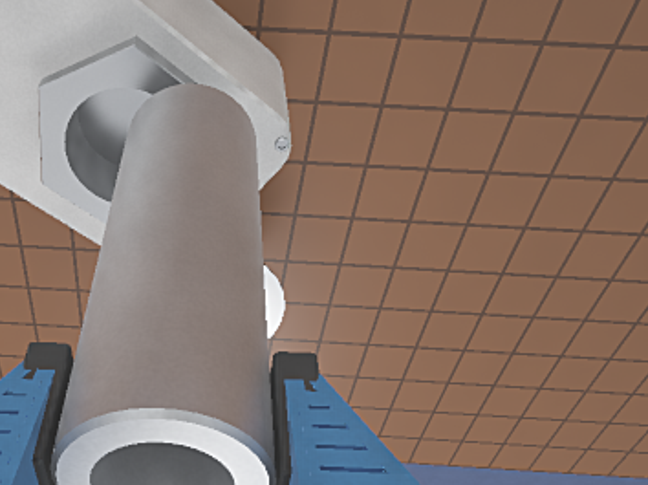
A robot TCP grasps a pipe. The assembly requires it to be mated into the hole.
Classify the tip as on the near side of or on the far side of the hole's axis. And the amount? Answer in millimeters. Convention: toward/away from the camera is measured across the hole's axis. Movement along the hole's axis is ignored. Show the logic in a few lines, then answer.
Tip at (191, 149), hole at (127, 151)
Gap along the axis ≈ 10.3 mm
Pushed straight in, it lands at (192, 131)
Its miss has a component of 31.3 px to the near side
Scale that way ≈ 3.3 px/mm
Offset = 31.3 / 3.3 = 9.5 mm
=> near side, 9.5 mm
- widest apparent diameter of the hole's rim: 128 px
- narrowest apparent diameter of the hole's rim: 115 px
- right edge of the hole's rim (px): (189, 162)
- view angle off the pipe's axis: 27 degrees
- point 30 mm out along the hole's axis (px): (114, 207)
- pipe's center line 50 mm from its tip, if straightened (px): (181, 261)
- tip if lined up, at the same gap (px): (123, 169)
